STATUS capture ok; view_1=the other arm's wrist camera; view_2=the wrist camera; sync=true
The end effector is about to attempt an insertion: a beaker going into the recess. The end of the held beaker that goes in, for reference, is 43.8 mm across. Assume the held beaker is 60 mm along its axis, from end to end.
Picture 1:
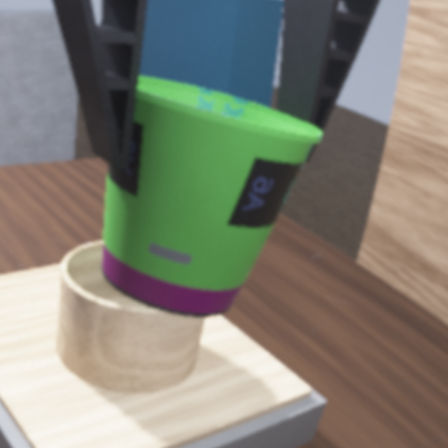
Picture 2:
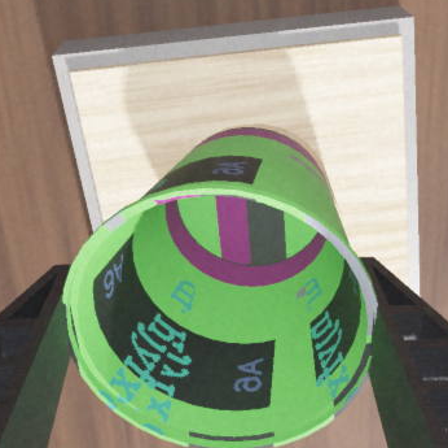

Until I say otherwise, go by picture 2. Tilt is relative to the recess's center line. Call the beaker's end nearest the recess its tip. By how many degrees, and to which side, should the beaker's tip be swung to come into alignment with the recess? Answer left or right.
8.6 degrees, left
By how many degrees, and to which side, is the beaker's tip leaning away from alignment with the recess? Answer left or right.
8.6 degrees, right
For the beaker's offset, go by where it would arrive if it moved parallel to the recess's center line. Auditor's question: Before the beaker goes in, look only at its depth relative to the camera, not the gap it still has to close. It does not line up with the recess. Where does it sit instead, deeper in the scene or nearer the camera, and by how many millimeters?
Nearer the camera, 16.6 mm
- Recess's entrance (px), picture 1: (137, 271)
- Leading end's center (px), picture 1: (167, 283)
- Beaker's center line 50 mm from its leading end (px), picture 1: (207, 133)
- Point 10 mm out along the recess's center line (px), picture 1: (140, 245)
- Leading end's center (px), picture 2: (251, 199)
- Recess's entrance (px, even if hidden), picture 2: (258, 243)
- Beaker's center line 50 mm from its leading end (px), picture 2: (227, 302)
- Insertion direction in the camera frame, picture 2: [-0.13, -0.39, 0.91]
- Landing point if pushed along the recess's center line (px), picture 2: (251, 193)
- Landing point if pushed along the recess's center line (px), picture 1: (165, 294)
